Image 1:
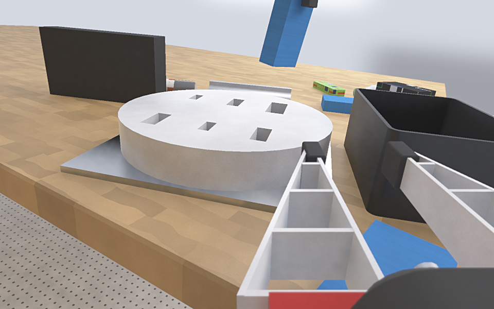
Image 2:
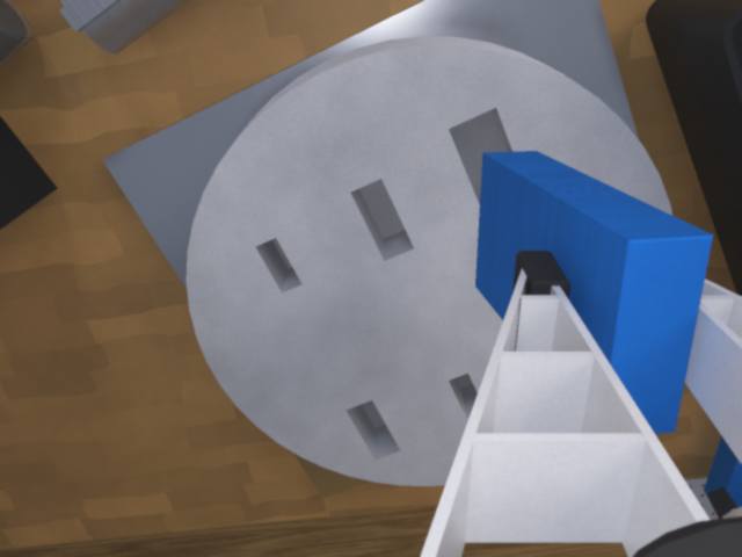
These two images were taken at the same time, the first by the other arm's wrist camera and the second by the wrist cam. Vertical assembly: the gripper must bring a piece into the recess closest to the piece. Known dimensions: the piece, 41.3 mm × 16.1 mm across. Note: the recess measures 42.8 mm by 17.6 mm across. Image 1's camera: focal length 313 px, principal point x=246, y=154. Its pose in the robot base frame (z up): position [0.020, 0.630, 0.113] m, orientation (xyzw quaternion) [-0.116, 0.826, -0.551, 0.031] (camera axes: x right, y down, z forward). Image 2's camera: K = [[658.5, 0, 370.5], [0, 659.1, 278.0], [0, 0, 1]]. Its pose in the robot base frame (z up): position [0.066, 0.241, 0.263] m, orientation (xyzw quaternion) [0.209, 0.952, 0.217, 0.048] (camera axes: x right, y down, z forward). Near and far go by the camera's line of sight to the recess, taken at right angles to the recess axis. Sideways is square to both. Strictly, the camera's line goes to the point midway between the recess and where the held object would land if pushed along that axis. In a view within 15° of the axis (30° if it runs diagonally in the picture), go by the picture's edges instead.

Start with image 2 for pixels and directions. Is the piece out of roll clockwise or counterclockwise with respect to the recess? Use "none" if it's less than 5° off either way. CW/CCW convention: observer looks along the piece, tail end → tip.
clockwise
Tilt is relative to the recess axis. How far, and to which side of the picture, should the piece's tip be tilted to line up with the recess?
10° to the right
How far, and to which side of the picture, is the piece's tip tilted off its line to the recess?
10° to the left
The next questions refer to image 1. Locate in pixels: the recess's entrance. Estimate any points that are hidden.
x=277, y=107
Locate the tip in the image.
x=277, y=64
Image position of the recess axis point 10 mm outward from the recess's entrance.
x=278, y=98
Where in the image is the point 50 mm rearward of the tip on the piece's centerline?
x=293, y=8
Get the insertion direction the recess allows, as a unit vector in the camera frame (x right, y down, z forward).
[-0.08, 0.92, 0.39]
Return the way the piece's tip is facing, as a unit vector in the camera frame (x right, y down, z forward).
[-0.24, 0.88, 0.42]
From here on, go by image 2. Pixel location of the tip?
x=504, y=220
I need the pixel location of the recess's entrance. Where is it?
x=493, y=173
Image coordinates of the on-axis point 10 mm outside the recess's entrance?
x=498, y=181
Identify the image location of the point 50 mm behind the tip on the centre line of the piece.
x=578, y=281
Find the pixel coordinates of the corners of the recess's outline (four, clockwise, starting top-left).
x=448, y=129, x=496, y=107, x=536, y=214, x=491, y=233
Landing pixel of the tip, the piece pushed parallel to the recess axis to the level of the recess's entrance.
x=482, y=178
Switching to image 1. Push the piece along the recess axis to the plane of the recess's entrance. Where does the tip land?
x=272, y=107
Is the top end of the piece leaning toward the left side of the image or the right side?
Right side
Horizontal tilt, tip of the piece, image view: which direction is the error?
Left
